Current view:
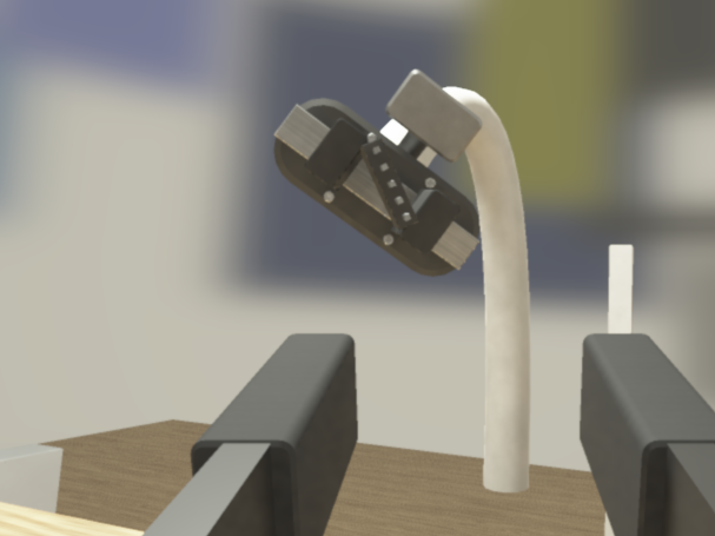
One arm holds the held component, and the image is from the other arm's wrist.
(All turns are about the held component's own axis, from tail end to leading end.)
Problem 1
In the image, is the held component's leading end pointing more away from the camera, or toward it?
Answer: toward
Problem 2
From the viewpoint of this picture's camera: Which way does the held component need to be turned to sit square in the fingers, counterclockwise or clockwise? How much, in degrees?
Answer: counterclockwise, 29.3°
